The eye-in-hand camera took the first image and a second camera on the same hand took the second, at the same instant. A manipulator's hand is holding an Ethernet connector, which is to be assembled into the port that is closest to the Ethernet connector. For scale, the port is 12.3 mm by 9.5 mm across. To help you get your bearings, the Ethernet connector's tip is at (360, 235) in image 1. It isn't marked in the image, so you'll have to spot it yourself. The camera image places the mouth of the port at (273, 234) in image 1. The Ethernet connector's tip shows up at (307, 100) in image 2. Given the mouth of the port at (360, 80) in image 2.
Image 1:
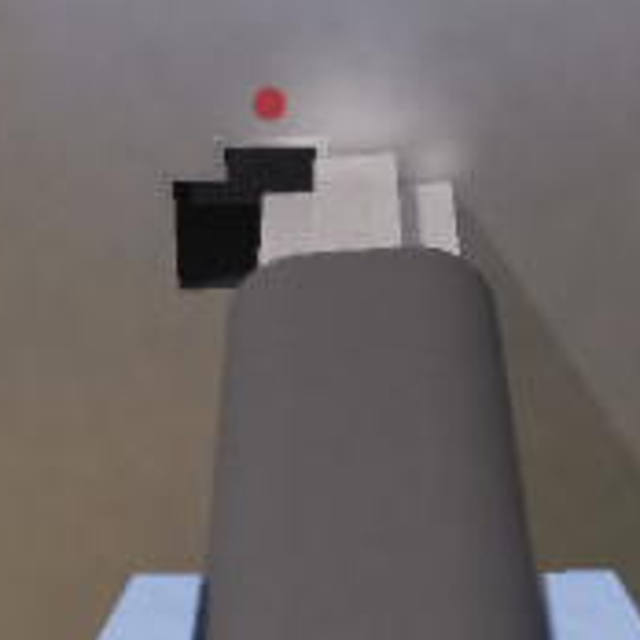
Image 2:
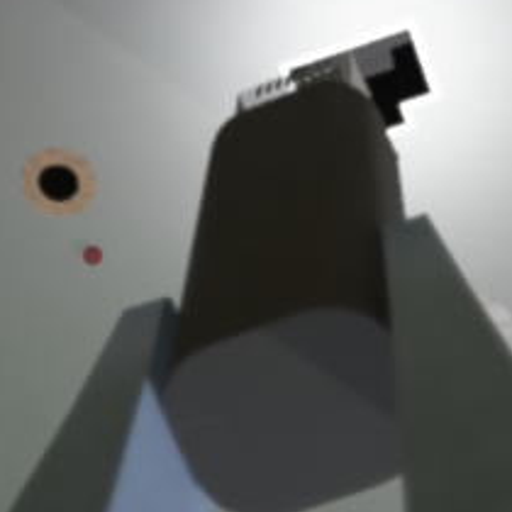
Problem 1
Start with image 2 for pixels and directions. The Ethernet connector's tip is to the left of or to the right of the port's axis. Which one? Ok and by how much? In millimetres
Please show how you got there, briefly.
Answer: Tip at (307, 100), port at (360, 80)
Gap along the axis ≈ 0.4 mm
Pushed straight in, it lands at (306, 99)
Its miss has a component of 55.0 px to the left
Scale that way ≈ 10.41 px/mm
Offset = 55.0 / 10.41 = 5.3 mm
Answer: 5.3 mm left

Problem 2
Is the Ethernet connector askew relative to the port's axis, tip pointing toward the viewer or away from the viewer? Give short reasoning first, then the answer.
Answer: If it were straight, the Ethernet connector would be seen about 23° from end-on
It's seen about 20° from end-on
Its rear end leans 23 - 20 = 3° toward the viewer, so its tip points away from the viewer
Answer: away

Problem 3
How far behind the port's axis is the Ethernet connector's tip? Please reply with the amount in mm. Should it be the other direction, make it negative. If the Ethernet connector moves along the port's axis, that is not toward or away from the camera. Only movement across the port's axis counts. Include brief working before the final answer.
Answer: Image 2: tip at (307, 100), port at (360, 80)
Image 1: tip at (360, 235), port at (273, 234)
Let g be the gap along the axis, d the offset away from image 2's camera, and s the offset to the right in image 2
s ≈ -5.3 mm
In image 2 it looks 1.2 mm out along the axis: 0.38 g + 0.92 d + 0.05 s = 1.2
In image 1 it looks -0.4 mm out along the axis: 0.37 g - 0.92 d - 0.13 s = -0.4
Solving: g = 0.5 mm, d = 1.4 mm
Answer: 1.4

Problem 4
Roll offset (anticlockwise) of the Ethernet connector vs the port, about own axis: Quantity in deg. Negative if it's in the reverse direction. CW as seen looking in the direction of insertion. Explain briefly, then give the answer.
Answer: Across its tip, its midline runs from (251, 122) to (363, 78)
Matched to the port, that would run from (250, 119) to (364, 81)
So it's rolled about 3° anticlockwise
Answer: 3

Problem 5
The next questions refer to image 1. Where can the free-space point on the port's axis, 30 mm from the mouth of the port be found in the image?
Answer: (253, 455)

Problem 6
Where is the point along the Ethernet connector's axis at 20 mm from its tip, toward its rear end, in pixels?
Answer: (365, 392)

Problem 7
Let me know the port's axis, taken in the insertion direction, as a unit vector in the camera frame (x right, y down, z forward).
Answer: [0.03, -0.39, 0.92]

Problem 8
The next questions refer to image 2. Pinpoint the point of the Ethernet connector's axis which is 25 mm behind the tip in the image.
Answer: (303, 208)

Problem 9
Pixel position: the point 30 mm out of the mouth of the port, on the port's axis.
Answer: (380, 229)

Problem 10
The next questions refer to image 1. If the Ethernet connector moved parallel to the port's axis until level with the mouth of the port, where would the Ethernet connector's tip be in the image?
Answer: (360, 233)
